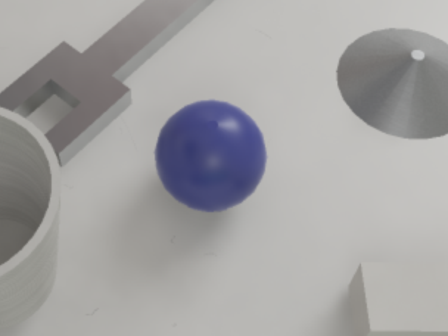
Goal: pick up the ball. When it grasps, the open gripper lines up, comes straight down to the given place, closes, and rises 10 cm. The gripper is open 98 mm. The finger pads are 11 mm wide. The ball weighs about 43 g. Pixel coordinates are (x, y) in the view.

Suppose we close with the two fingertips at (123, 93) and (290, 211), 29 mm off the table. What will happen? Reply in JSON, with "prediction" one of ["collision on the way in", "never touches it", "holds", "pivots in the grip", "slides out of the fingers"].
{"prediction": "holds"}
